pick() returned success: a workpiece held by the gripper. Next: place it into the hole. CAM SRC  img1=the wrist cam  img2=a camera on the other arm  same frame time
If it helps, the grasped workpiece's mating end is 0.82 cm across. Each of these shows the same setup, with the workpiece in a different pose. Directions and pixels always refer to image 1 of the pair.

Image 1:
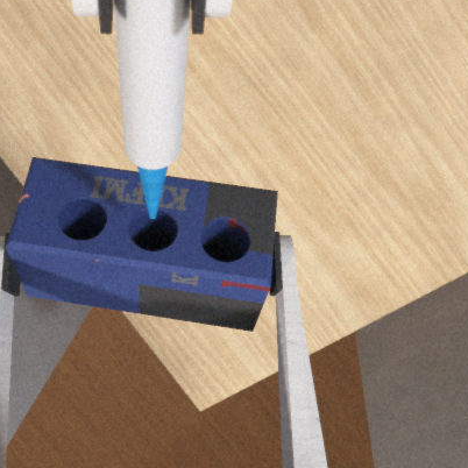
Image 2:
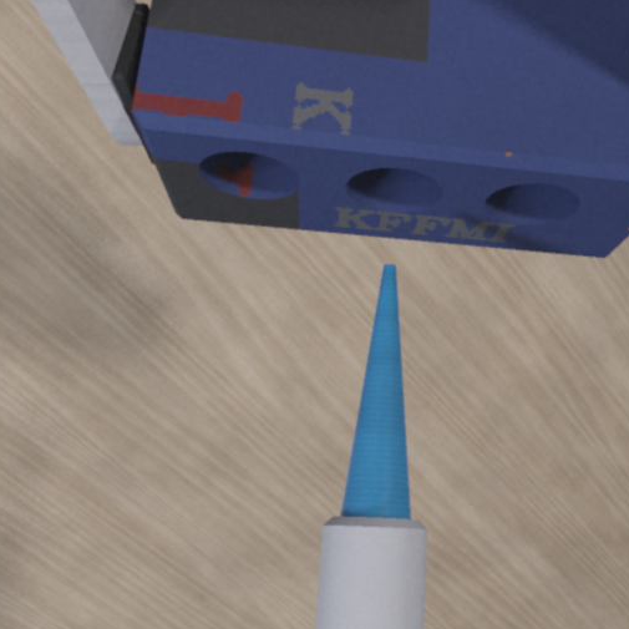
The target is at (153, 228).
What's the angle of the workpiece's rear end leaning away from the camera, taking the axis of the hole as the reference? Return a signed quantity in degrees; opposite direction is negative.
0
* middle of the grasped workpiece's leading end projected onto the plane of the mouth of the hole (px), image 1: (152, 236)
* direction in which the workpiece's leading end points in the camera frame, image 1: [0.01, 0.52, 0.86]
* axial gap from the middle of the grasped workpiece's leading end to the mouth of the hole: 12 mm

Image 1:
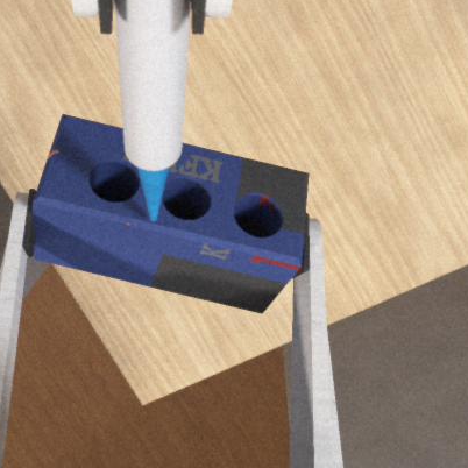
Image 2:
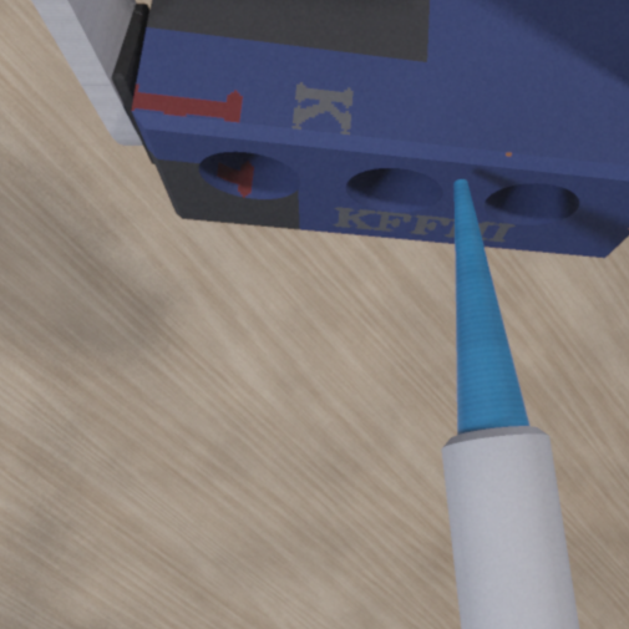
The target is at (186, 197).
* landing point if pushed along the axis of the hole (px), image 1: (152, 223)
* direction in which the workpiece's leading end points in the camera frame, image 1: [0.01, 0.52, 0.85]
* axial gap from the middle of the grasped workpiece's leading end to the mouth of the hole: 3 mm

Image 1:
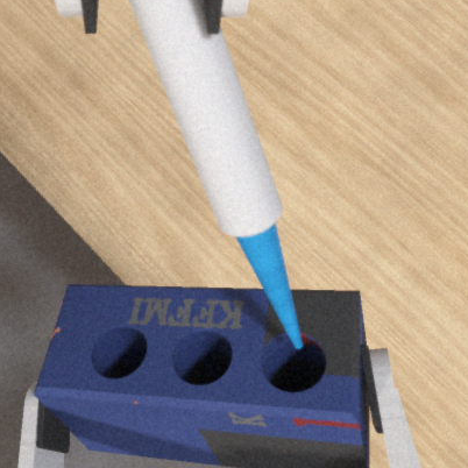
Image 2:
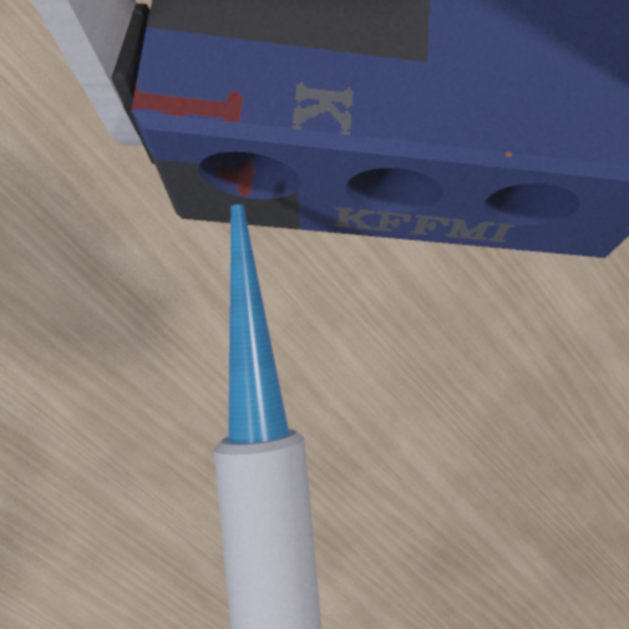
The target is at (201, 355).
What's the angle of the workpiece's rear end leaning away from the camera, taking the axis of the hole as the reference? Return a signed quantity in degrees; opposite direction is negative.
+21
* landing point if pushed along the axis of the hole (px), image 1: (300, 353)
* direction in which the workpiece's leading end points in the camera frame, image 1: [0.36, 0.84, 0.41]
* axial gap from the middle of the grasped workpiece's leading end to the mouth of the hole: 4 mm

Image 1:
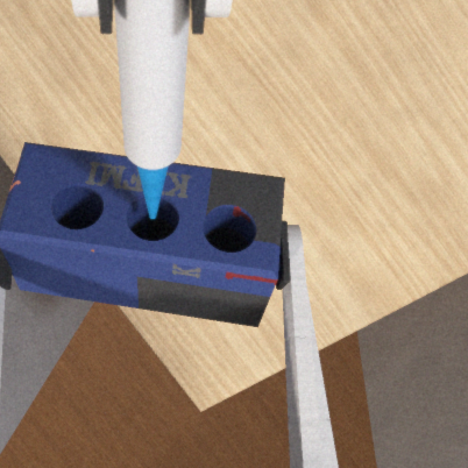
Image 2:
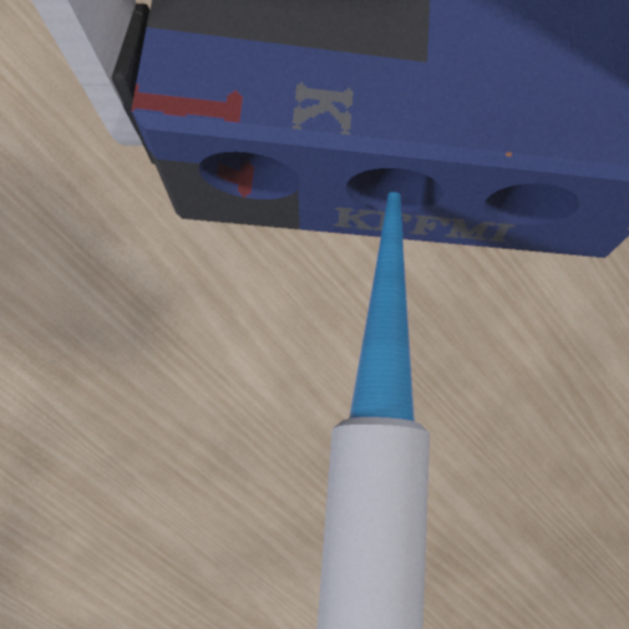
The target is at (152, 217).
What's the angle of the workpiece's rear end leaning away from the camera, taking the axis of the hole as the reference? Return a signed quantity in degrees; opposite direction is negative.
0
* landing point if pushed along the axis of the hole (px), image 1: (152, 217)
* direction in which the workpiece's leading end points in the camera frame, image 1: [0.01, 0.52, 0.86]
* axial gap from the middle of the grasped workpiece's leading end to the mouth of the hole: 0 mm
